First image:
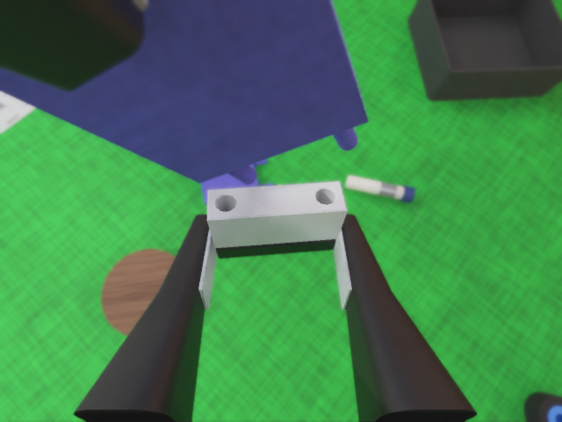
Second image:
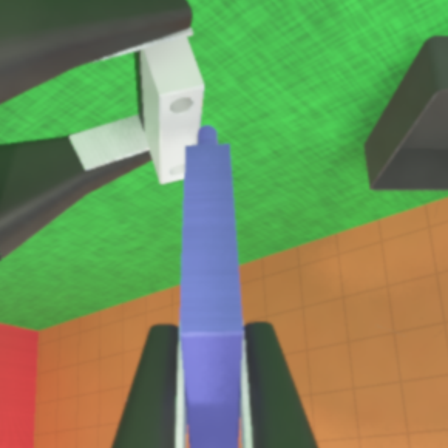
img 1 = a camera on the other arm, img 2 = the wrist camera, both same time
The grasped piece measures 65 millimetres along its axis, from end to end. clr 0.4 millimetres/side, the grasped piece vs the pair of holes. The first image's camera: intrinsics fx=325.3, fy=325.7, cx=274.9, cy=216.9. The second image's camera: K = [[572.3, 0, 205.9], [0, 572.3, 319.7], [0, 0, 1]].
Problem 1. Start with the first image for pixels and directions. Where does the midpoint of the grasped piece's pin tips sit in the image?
(296, 160)
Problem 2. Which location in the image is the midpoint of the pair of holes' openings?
(276, 199)
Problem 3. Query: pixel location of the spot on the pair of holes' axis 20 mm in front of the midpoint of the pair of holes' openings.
(278, 142)
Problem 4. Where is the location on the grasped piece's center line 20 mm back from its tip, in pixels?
(260, 124)
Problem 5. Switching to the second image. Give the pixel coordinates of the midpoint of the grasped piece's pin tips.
(208, 182)
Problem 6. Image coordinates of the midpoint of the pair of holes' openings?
(180, 141)
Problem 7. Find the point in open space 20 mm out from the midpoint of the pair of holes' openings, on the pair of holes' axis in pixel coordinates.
(205, 215)
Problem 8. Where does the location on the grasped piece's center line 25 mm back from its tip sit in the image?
(209, 249)
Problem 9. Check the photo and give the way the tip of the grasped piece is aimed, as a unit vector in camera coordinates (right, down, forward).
[-0.01, -0.73, 0.68]
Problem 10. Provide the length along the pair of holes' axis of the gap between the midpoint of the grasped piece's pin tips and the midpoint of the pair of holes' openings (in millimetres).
9.4
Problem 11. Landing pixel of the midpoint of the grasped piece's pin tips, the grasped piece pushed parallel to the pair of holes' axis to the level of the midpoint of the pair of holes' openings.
(196, 149)
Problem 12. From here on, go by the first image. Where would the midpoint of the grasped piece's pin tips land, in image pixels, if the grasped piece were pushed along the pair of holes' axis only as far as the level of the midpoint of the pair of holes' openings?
(294, 184)
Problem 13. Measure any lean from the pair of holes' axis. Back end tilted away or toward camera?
toward
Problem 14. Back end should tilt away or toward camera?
away
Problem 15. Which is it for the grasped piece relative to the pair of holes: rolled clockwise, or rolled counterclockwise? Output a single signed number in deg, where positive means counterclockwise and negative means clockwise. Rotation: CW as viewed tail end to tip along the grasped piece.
1
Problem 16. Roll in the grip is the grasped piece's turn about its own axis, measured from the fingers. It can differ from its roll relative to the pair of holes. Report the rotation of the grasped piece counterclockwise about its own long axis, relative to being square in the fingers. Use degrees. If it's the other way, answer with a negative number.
0
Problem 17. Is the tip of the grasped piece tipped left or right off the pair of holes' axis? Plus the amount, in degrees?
23 degrees right
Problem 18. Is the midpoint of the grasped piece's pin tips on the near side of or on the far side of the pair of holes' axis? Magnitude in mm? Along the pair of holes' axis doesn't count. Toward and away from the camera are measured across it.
5.2 mm to the far side
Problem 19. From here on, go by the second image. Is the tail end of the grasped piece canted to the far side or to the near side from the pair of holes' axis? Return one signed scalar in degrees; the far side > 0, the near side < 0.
-30
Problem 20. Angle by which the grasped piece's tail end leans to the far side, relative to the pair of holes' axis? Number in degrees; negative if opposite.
-30
